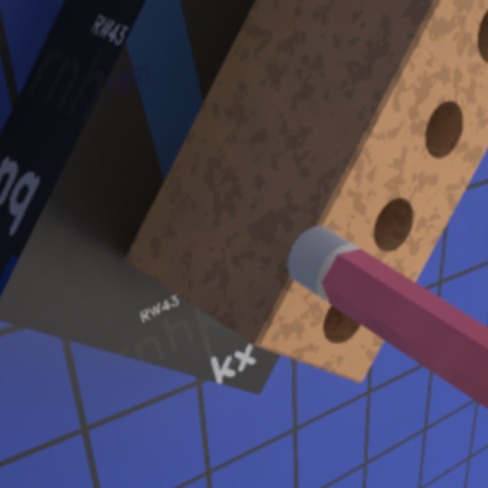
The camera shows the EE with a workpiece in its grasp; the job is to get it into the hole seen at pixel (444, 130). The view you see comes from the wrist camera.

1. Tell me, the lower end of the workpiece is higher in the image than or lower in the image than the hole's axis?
lower
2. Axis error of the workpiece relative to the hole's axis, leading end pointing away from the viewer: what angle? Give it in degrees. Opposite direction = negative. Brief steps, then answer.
If it were straight, the workpiece would be seen about 47° from end-on
It's seen about 51° from end-on
Its tail end leans 51 - 47 = 4° away from the viewer, so its leading end points toward the viewer
Answer: -4
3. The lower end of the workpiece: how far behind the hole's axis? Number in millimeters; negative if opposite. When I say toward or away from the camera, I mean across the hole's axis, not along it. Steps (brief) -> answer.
Leading end at (308, 252), hole at (444, 130)
Gap along the axis ≈ 6.8 mm
Pushed straight in, it lands at (281, 237)
Its miss has a component of 109.2 px toward the viewer
Scale that way ≈ 3.75 px/mm
Offset = 109.2 / 3.75 = 29.1 mm
Answer: -29.1
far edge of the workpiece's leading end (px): (323, 257)
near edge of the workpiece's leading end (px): (291, 247)
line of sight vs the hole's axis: 52°
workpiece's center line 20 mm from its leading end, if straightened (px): (392, 299)
